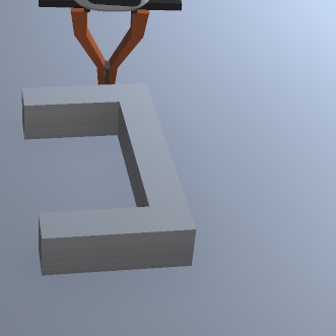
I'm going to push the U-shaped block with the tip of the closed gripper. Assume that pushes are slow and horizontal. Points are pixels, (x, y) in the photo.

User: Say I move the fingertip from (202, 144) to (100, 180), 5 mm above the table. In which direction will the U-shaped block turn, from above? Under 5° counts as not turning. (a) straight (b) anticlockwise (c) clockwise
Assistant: b
